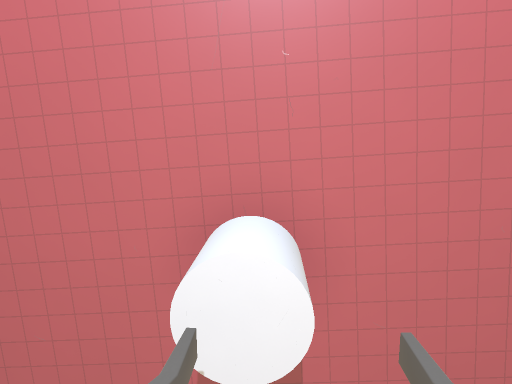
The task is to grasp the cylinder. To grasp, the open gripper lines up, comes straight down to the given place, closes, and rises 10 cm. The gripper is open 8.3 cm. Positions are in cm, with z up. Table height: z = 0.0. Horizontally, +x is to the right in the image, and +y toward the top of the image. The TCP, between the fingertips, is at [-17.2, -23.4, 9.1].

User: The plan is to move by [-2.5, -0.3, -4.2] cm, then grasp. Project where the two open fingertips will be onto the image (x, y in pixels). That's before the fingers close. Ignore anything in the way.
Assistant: [169, 300] and [323, 303]

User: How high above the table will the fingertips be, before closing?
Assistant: 4.9 cm

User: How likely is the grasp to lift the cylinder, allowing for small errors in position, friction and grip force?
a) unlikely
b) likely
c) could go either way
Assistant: b

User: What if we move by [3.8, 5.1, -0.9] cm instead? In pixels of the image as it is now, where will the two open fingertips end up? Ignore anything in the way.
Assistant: [288, 220] and [495, 222]
